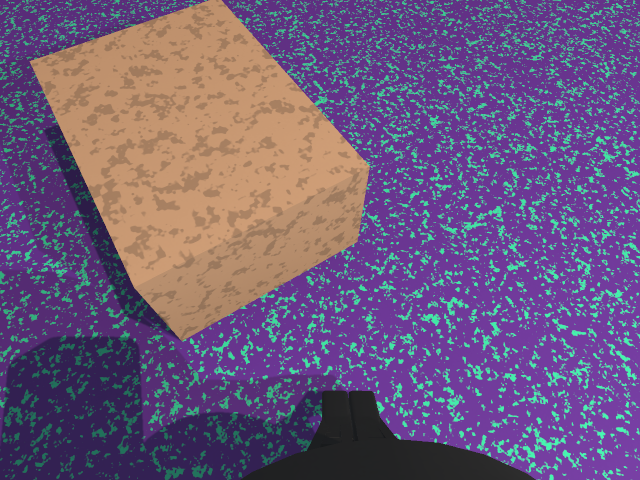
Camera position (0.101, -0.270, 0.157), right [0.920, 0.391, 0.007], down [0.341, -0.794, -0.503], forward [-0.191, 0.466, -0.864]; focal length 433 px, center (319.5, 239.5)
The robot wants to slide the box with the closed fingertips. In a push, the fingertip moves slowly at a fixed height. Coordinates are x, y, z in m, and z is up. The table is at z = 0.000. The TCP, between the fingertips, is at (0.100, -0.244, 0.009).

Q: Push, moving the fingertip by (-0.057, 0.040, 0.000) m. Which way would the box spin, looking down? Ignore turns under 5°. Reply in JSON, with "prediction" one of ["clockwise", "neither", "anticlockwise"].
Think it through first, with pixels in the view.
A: The push goes from (347, 403) to (248, 244).
In the view, it goes mostly up.
The center of mass is at (201, 156). Projected to the push's height, it's at (209, 180).
The push's line passes through the center of mass.
Pushing up, through the center of mass, slides it with almost no turn.
Answer: {"prediction": "neither"}

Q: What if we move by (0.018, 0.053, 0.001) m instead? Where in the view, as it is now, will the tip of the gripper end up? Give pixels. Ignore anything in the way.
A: (444, 286)

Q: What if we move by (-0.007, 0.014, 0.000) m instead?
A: (342, 354)

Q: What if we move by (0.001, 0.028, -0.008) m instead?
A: (376, 336)

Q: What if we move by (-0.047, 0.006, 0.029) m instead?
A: (212, 301)

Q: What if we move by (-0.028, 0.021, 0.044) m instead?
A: (289, 259)
